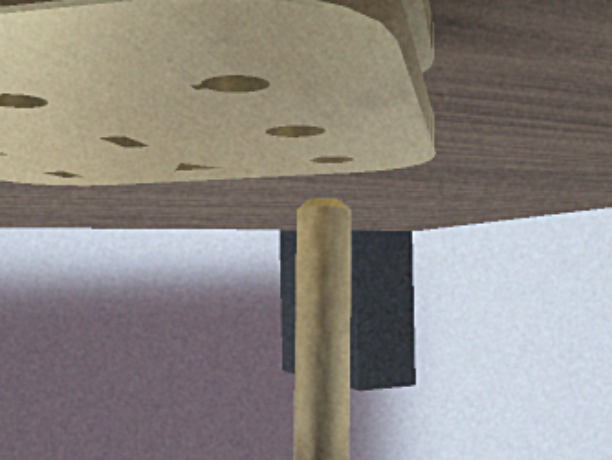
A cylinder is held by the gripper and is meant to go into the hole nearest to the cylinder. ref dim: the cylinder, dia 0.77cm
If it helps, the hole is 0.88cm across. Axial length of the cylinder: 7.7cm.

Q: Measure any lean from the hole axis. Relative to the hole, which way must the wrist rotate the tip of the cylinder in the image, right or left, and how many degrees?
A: Left, 2 degrees

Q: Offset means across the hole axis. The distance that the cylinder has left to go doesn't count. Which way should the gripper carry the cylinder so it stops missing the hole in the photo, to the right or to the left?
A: It should carry it to the left.

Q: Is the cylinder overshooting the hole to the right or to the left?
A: right

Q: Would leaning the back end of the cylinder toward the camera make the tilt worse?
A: Yes

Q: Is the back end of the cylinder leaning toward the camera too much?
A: Yes

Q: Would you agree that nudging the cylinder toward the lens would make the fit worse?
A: Yes

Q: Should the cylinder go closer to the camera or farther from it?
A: Farther

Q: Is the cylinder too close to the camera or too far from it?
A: Too close
